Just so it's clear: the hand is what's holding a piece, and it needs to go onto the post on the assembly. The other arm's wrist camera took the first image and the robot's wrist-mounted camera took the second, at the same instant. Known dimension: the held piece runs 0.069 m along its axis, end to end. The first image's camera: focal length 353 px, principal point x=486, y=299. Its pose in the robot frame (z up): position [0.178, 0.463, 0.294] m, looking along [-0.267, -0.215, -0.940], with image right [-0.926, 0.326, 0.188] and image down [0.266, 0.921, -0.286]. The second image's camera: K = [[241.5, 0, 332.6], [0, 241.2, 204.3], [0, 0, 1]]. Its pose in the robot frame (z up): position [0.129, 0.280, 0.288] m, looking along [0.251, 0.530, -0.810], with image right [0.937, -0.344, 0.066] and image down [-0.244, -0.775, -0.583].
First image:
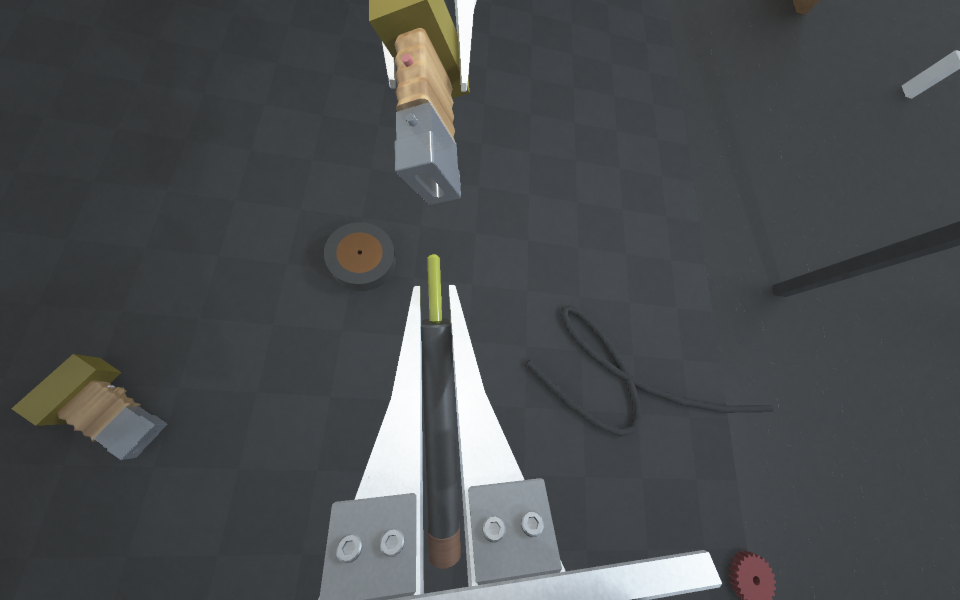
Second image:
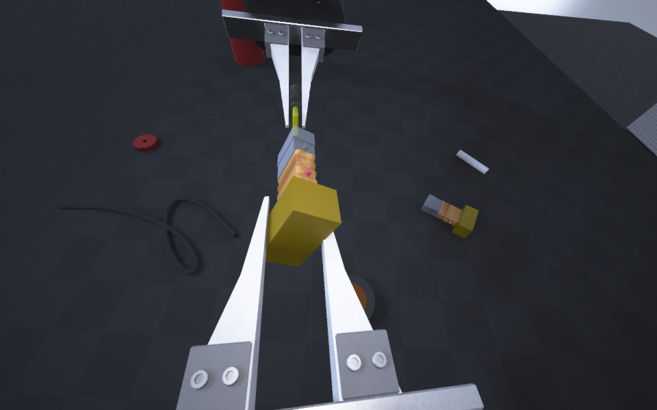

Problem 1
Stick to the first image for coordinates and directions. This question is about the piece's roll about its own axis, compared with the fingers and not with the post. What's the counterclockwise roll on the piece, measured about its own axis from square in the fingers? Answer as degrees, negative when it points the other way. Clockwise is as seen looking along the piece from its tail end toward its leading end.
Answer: -24.2
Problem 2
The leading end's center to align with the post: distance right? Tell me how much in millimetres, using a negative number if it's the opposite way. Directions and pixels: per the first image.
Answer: 0.0
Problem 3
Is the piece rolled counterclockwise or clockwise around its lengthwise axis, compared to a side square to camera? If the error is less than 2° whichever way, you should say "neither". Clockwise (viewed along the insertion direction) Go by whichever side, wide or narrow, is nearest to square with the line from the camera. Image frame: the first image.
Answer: Clockwise
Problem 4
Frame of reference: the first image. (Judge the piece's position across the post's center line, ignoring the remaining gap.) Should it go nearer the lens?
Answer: Yes
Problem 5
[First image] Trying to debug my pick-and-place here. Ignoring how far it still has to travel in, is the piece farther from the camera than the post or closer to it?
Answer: Farther
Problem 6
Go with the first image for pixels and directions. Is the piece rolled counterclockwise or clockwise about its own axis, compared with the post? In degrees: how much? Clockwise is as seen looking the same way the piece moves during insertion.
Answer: 24.2° clockwise
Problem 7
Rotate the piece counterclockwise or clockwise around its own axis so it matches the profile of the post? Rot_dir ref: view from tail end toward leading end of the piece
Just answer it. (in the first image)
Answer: Counterclockwise
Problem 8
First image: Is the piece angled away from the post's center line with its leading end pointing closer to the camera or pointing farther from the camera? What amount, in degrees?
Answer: 15.4° closer
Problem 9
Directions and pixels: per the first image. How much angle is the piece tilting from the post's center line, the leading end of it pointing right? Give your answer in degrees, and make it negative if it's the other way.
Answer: 0.1
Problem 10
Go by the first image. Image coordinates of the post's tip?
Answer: x=433, y=256
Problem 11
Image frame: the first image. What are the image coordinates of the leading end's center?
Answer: x=430, y=186
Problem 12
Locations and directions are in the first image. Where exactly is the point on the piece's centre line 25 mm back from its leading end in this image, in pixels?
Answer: x=428, y=122
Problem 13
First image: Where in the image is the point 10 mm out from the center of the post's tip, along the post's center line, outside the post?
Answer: x=432, y=225
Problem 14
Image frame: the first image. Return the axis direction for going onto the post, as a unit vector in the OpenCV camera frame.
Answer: [0.03, 1.00, 0.06]
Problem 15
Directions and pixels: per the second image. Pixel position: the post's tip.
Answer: x=295, y=125
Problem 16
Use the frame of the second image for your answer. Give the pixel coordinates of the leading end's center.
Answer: x=295, y=145
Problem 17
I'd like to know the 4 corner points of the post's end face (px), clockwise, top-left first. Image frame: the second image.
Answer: x=293, y=115, x=296, y=115, x=296, y=135, x=294, y=135
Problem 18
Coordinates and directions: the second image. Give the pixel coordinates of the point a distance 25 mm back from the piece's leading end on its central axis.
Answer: x=295, y=173
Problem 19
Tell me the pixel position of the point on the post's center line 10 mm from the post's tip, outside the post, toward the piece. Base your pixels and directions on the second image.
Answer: x=295, y=130
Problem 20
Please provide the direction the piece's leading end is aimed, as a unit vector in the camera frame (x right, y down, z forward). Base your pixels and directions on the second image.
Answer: [-0.10, -0.77, 0.63]
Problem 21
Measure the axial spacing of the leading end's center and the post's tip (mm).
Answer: 24.2
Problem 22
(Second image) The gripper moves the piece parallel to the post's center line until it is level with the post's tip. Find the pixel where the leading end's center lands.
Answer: x=295, y=132
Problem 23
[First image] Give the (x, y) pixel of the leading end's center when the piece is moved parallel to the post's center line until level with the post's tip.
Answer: x=433, y=257
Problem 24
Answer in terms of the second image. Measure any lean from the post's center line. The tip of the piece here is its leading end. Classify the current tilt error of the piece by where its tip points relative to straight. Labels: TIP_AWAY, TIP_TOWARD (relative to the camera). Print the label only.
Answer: TIP_TOWARD
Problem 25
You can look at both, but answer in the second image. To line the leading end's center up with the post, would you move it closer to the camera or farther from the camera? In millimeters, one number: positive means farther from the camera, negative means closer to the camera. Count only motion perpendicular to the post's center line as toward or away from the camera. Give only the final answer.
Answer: -4.7
